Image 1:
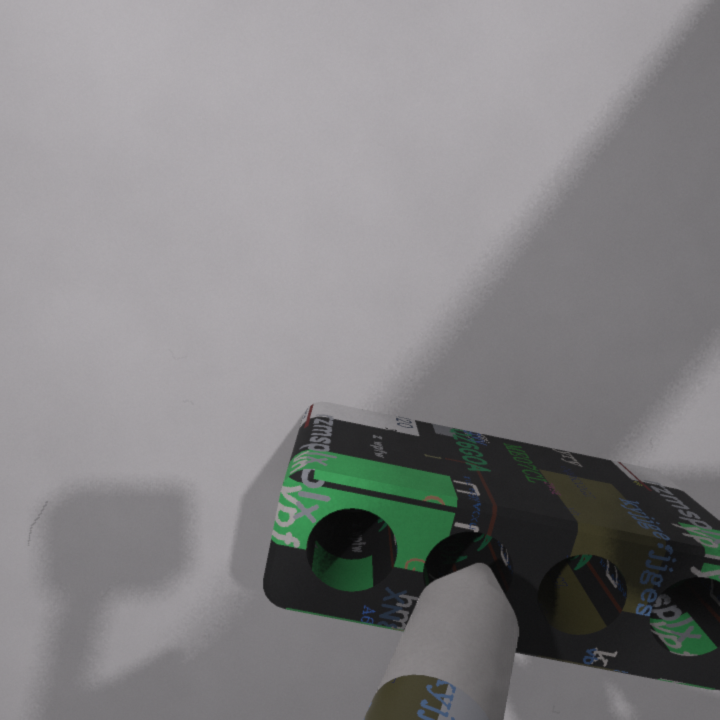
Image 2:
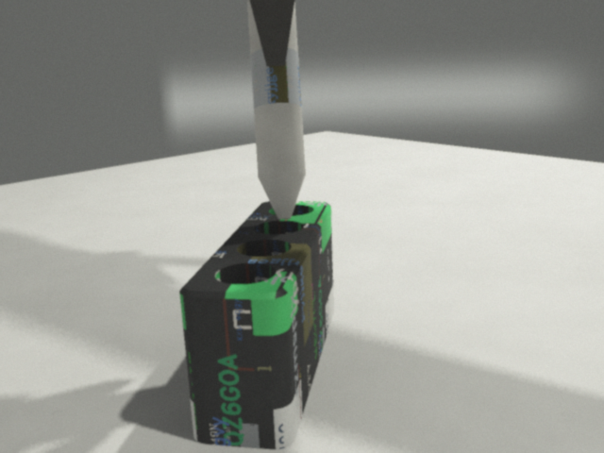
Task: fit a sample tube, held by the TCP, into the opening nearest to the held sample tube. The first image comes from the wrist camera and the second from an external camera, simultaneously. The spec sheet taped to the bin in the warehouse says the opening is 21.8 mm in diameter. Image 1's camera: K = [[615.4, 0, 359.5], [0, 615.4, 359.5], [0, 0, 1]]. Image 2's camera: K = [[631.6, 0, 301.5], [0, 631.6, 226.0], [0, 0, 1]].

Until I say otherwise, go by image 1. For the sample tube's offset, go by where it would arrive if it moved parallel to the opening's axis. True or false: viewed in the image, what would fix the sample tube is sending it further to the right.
False
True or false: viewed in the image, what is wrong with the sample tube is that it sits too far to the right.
True
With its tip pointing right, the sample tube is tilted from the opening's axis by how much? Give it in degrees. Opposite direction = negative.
19.4
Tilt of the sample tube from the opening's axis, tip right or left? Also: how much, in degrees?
right, 19.4°
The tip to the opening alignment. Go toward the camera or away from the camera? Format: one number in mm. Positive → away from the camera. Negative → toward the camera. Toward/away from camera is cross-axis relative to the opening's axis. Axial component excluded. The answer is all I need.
1.6
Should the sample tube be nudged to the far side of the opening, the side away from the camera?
Yes
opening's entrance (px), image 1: x=468, y=573
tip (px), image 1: x=481, y=573
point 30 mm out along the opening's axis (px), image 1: x=494, y=658
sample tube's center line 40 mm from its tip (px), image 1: x=443, y=695
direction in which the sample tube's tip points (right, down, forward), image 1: [0.34, -0.21, 0.91]
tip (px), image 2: x=284, y=219
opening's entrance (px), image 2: x=279, y=227
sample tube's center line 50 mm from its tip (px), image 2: x=277, y=106
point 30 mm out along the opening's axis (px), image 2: x=275, y=159
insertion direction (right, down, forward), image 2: [0.04, 0.96, 0.28]
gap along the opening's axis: 4.2 mm
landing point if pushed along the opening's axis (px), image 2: x=285, y=228
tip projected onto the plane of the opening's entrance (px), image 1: x=477, y=563
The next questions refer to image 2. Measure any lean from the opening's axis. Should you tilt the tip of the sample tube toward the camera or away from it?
away
